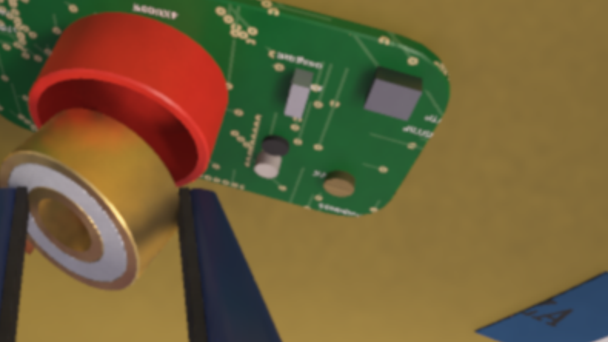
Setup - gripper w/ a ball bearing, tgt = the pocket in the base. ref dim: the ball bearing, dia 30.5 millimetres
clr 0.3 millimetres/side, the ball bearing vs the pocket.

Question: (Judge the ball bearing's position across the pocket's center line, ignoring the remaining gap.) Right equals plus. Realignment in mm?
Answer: -2 mm
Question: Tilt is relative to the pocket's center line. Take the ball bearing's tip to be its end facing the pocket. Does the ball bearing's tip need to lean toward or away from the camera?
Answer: It needs to lean toward the camera.
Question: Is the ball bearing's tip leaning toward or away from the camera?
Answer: It's leaning away from the camera.
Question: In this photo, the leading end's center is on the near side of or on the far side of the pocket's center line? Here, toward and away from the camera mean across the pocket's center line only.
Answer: Far side
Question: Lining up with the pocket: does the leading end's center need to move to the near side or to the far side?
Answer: Near side
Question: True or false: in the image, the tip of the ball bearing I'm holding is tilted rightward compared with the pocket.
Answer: True
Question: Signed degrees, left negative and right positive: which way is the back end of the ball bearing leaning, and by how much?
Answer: -18°
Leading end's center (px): [109, 180]
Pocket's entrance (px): [115, 136]
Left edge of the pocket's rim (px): [37, 103]
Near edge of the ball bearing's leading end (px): [134, 133]
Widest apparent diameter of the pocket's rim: 172 px
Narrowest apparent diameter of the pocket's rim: 89 px
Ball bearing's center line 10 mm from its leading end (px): [75, 214]
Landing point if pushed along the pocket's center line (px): [122, 150]
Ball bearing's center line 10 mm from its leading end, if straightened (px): [89, 227]
